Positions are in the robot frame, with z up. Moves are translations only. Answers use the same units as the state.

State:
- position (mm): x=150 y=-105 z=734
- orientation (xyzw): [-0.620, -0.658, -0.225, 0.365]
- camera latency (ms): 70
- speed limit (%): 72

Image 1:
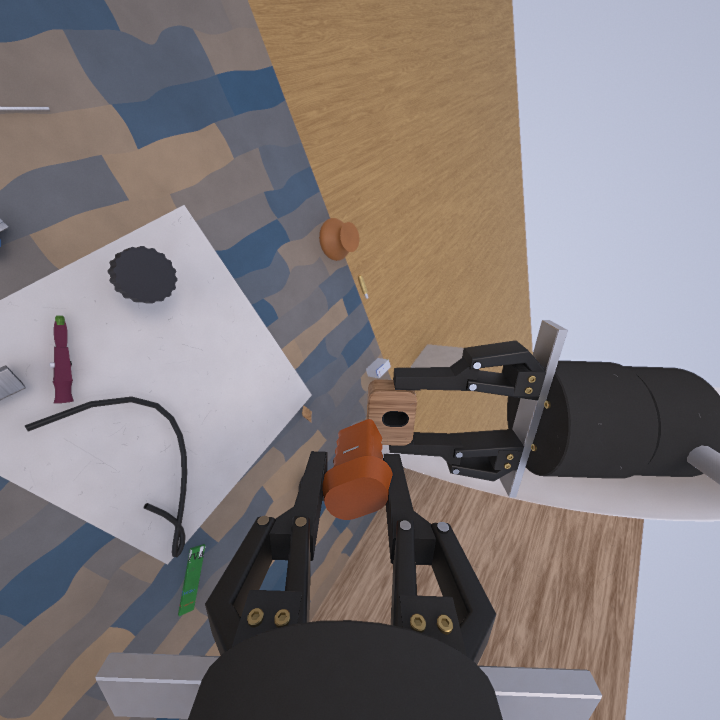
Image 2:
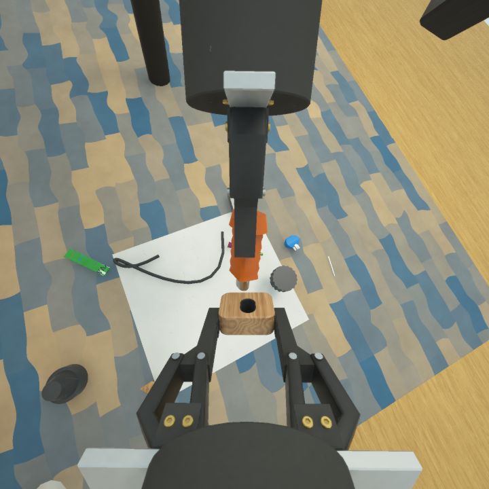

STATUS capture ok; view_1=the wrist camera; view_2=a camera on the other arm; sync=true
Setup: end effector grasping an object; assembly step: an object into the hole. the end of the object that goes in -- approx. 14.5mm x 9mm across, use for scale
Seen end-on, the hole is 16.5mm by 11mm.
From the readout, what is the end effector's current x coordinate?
150 mm
